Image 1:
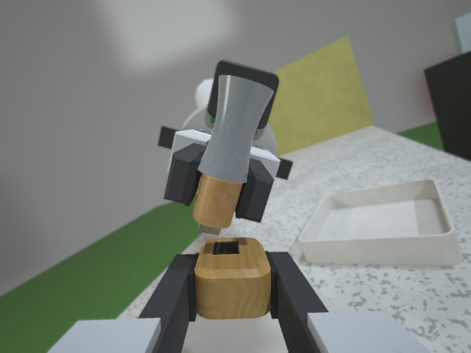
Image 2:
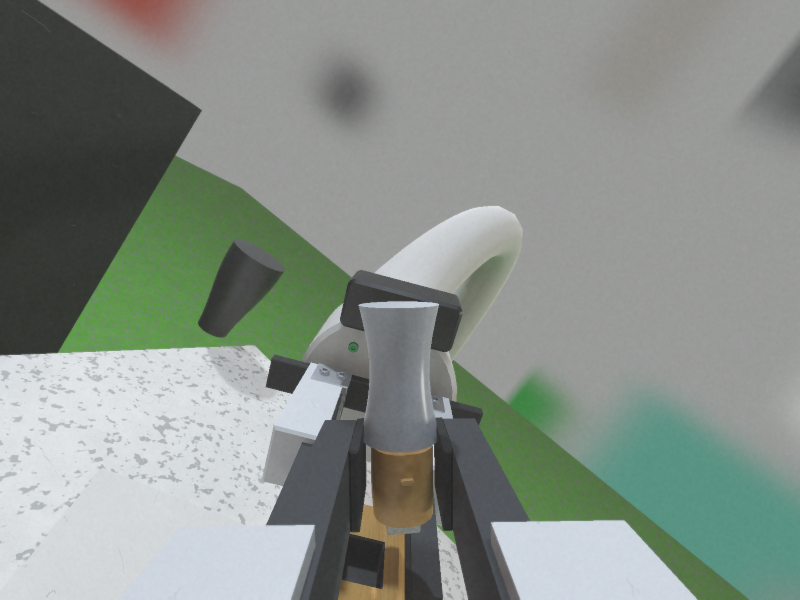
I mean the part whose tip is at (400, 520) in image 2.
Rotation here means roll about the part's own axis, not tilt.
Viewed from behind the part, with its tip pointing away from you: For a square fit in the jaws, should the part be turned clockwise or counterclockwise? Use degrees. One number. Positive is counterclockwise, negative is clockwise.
-7

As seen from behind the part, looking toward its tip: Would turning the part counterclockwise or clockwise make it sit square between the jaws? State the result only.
clockwise
